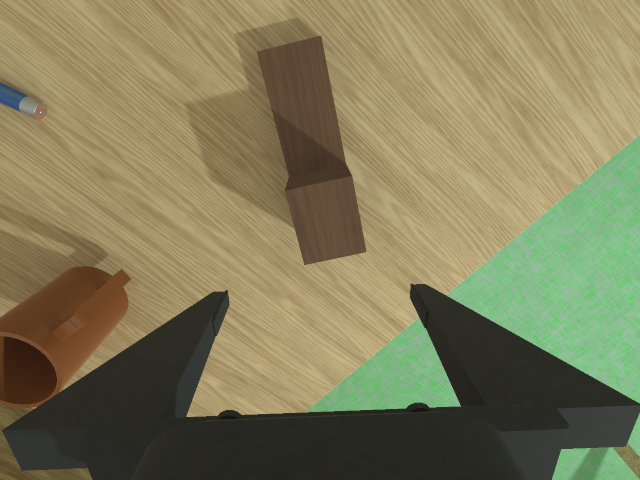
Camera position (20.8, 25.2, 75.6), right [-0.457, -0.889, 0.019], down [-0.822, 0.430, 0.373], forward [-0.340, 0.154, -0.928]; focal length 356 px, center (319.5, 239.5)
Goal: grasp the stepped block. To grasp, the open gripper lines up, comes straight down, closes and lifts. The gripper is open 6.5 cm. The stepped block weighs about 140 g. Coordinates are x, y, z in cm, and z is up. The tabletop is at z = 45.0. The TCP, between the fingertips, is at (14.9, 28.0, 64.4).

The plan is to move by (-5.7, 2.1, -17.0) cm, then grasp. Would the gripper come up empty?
Yes.

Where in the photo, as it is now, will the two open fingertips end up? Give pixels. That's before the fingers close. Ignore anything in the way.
(286, 255) and (361, 252)

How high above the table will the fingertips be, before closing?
2.5 cm
